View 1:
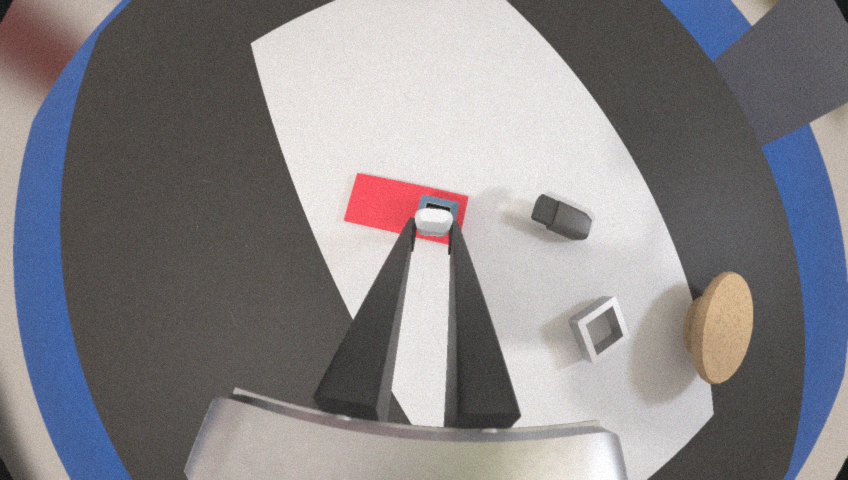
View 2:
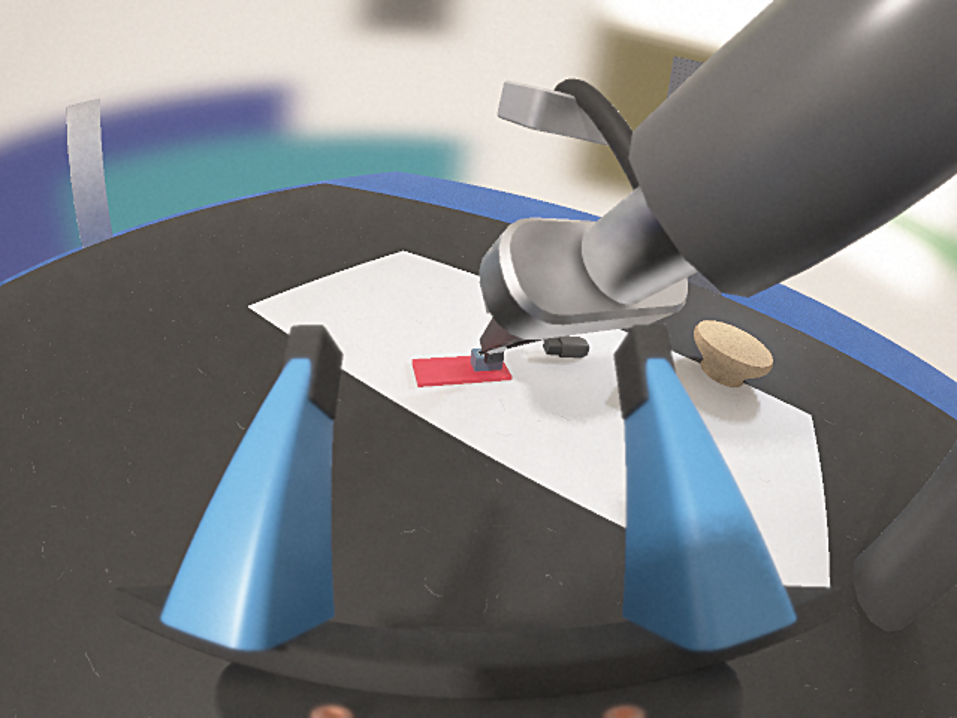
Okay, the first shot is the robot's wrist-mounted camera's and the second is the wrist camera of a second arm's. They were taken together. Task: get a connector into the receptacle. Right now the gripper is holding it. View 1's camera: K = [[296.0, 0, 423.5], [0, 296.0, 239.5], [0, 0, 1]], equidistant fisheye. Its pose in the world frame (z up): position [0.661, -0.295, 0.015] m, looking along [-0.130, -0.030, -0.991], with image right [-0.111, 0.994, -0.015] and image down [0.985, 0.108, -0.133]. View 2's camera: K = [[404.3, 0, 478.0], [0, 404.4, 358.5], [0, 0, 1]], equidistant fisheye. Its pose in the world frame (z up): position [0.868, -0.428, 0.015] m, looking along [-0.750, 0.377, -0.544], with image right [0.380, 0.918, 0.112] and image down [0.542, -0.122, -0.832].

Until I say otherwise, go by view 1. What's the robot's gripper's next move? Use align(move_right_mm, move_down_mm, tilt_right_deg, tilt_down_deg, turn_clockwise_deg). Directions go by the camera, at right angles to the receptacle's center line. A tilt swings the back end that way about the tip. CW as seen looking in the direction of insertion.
align(3.3, -14.2, 0, 0, 8)
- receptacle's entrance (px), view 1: (437, 209)
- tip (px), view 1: (432, 231)
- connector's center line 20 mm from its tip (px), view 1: (433, 226)
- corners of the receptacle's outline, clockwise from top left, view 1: (426, 202), (451, 207), (449, 216), (424, 211)
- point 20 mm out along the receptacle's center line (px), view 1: (439, 200)
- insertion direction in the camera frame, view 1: [0.02, 0.13, 0.99]
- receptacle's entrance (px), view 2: (487, 352)
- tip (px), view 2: (493, 361)
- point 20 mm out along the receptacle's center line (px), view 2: (490, 331)
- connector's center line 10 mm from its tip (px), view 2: (494, 350)
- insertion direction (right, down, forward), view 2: [-0.11, 0.83, 0.54]
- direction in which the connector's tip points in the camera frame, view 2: [-0.11, 0.83, 0.54]
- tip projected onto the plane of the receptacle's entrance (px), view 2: (493, 362)
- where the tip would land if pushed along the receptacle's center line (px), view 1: (432, 232)
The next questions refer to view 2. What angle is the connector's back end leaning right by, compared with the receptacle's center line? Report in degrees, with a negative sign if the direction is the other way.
0
